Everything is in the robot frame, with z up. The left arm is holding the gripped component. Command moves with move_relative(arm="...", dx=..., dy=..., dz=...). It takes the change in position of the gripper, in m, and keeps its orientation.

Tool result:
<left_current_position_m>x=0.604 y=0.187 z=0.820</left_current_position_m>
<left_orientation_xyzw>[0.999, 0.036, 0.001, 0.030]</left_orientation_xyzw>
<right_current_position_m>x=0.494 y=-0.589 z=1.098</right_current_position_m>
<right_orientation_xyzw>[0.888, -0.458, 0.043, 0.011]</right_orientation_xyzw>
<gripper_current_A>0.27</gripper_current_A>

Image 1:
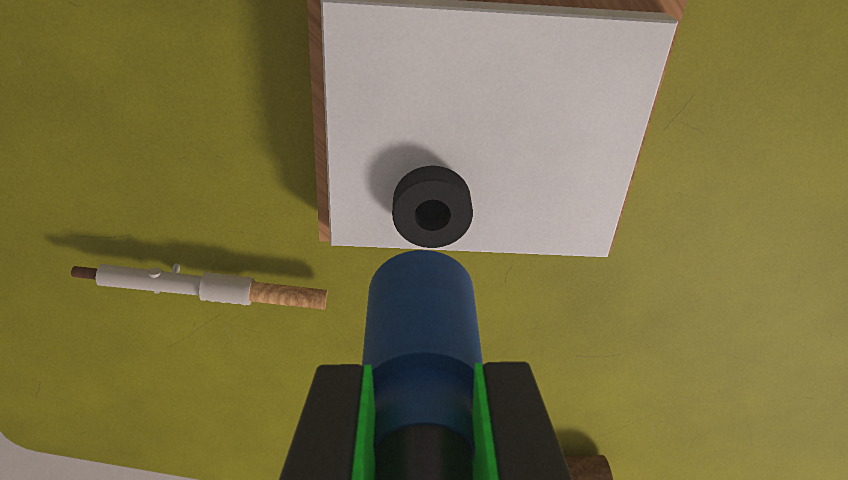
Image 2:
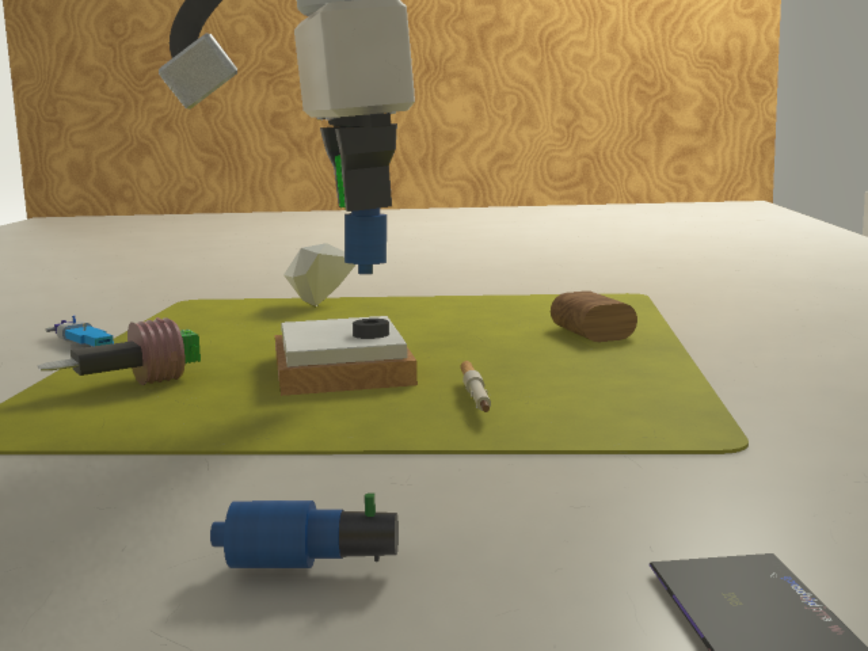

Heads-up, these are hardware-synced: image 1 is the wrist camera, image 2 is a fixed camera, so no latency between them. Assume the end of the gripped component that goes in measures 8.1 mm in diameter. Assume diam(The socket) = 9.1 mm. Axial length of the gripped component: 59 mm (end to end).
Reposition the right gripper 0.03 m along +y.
move_relative(arm="right", dx=0.000, dy=0.030, dz=0.000)
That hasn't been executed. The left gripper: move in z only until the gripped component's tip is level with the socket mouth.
move_relative(arm="left", dx=0.000, dy=0.000, dz=-0.027)
